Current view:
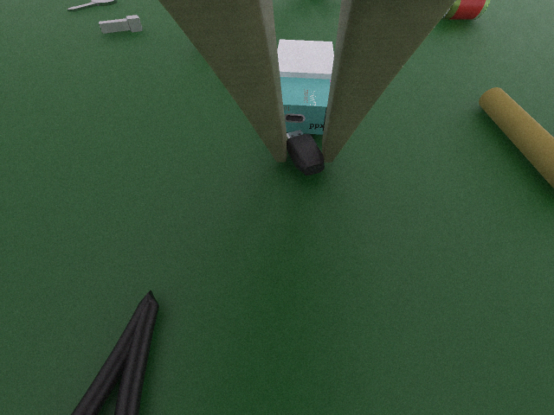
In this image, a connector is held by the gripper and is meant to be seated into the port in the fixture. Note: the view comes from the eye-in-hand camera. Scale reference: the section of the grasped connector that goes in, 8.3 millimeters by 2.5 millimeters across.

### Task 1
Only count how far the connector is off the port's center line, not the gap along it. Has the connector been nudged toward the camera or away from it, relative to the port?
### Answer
Away from it
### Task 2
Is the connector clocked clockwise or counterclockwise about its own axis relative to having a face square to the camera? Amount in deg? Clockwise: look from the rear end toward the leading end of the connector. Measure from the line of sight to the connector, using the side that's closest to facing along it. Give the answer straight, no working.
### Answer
23° clockwise
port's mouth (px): (294, 118)
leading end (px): (293, 133)
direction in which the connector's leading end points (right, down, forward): [-0.29, -0.74, 0.61]
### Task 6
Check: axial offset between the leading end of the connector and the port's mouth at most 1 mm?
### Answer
no
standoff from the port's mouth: 6.1 mm
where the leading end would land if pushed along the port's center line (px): (294, 126)
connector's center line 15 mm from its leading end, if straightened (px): (292, 151)
